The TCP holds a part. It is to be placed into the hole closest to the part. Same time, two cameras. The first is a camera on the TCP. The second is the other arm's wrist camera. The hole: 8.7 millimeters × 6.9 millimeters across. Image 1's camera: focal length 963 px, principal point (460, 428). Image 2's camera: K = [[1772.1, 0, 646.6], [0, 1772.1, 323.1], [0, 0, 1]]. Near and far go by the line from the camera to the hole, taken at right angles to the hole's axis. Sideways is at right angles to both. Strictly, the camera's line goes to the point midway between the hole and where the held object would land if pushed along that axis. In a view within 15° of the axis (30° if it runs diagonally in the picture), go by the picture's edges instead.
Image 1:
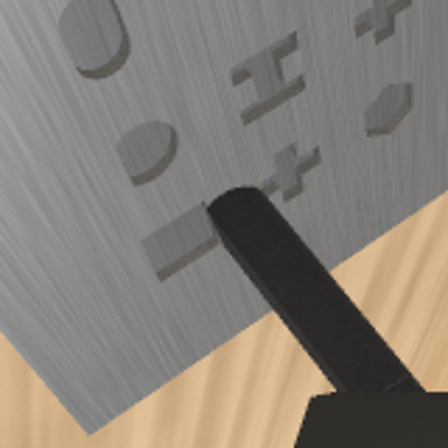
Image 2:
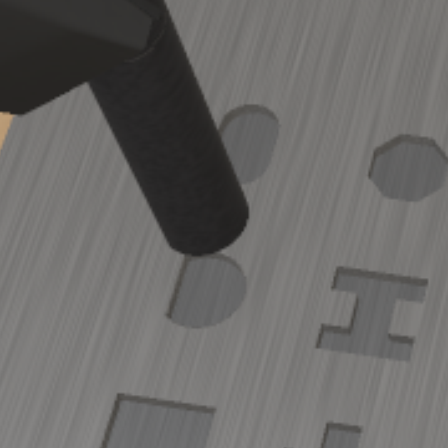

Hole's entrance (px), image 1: (145, 154)
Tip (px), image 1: (231, 213)
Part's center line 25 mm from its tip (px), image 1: (361, 378)
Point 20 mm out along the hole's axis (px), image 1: (249, 270)
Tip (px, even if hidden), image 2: (204, 219)
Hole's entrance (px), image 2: (201, 287)
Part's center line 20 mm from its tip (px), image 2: (145, 90)
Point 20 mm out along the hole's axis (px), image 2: (159, 179)
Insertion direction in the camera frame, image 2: [-0.04, 0.47, 0.88]
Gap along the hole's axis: 13 mm
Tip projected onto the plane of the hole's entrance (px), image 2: (228, 287)
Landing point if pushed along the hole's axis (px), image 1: (164, 140)
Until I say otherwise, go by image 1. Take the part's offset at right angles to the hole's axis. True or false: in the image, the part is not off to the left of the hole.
True
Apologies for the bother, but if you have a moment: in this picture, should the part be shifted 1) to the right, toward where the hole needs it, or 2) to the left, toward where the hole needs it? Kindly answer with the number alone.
2
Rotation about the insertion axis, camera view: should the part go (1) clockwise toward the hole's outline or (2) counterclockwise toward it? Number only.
1
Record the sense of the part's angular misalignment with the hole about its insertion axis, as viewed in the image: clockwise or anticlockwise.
anticlockwise
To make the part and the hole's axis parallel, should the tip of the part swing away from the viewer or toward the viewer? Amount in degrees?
Toward, 1 deg
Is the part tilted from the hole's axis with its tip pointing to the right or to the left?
Right
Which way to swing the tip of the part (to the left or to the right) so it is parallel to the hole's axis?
Left
